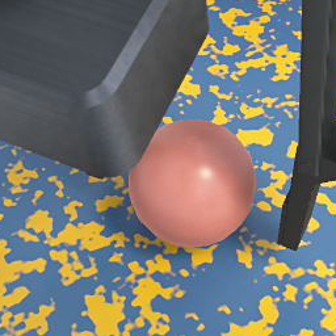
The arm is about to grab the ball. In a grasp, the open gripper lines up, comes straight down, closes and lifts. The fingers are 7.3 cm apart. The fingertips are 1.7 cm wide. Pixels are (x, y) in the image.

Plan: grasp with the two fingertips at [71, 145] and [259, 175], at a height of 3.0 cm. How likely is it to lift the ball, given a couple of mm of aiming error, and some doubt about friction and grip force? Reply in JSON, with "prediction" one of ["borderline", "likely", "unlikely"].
{"prediction": "borderline"}
